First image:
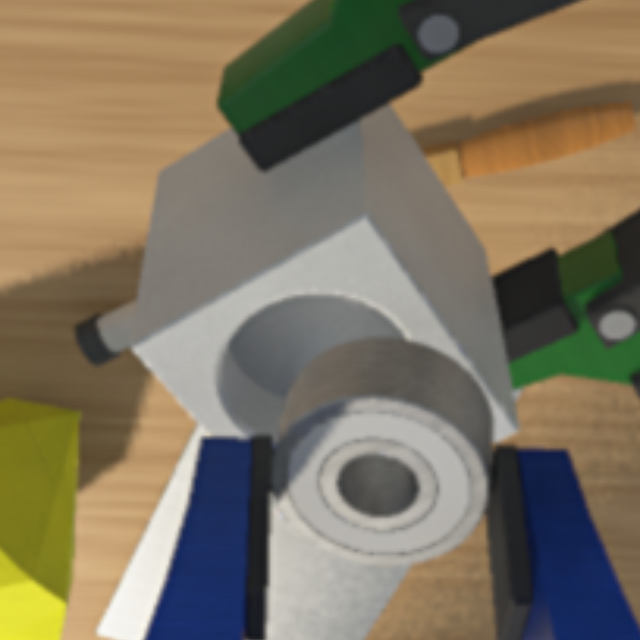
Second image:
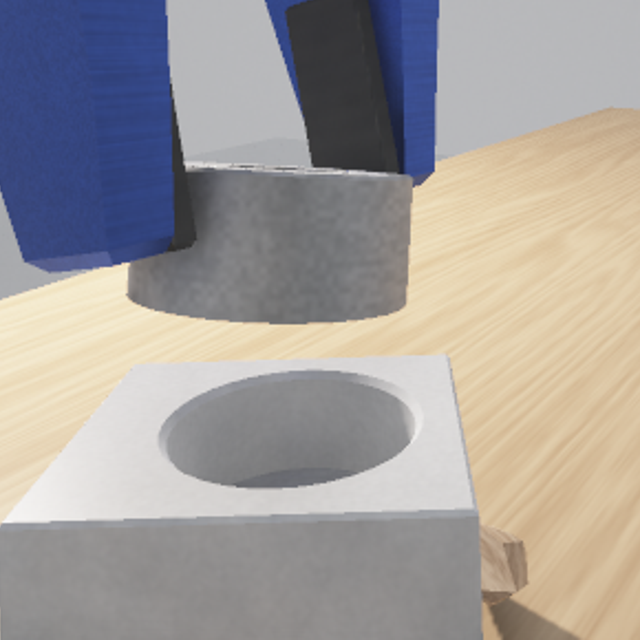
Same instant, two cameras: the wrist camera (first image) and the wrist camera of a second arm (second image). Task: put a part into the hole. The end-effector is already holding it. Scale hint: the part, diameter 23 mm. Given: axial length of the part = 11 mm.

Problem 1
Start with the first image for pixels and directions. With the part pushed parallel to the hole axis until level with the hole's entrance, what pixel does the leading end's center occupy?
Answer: (382, 348)
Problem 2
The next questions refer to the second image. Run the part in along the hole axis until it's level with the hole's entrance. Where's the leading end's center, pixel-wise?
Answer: (276, 466)
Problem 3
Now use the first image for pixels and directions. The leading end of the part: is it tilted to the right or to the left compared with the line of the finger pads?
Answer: Right
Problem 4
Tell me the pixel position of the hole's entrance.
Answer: (318, 378)
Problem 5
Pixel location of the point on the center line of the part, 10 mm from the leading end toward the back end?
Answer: (378, 482)
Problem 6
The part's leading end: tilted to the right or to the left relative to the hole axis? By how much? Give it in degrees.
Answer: Right, 8 degrees
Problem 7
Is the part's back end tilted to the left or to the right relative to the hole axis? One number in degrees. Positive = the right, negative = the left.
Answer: -8
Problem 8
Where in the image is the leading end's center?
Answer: (388, 424)
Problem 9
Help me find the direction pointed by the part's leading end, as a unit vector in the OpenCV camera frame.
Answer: [0.16, -0.62, 0.77]
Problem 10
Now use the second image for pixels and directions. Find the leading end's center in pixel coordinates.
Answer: (269, 295)
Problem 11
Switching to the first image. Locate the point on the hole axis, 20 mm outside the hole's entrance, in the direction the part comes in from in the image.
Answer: (319, 487)
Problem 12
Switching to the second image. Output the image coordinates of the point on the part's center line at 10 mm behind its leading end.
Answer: (277, 174)
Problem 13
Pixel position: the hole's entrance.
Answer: (293, 420)
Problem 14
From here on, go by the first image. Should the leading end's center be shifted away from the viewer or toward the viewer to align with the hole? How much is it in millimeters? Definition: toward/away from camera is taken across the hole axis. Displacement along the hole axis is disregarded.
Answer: Away, 4.0 mm
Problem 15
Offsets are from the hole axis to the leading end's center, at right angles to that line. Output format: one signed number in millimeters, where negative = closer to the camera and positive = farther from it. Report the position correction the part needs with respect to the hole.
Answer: 4.0
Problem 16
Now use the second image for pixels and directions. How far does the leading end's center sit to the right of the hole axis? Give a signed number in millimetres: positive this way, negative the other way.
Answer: -1.6
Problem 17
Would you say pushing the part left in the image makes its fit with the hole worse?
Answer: Yes
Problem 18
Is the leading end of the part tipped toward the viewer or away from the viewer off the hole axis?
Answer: Toward
